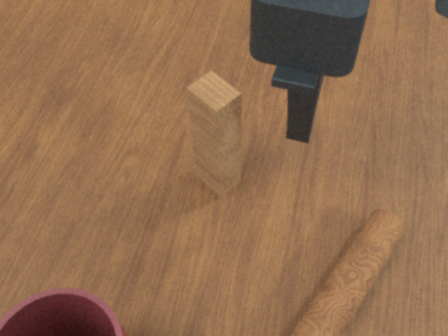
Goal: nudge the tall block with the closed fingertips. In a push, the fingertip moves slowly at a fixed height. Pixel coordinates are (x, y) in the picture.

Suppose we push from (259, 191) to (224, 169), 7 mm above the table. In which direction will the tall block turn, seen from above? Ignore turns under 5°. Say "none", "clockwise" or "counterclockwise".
counterclockwise
